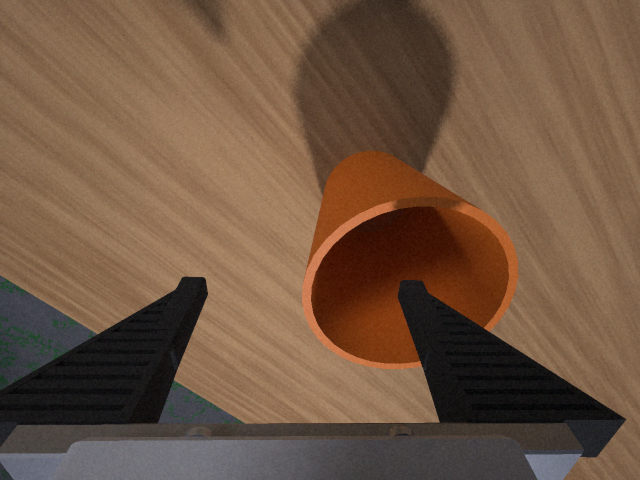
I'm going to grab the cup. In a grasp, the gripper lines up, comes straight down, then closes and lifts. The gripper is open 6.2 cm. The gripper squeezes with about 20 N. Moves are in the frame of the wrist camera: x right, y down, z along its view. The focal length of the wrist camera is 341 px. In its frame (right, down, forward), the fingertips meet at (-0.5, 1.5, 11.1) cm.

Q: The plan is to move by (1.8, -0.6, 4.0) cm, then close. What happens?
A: It's held firmly, and lifts cleanly.

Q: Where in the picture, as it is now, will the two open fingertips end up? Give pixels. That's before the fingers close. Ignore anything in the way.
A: (277, 259) and (417, 261)
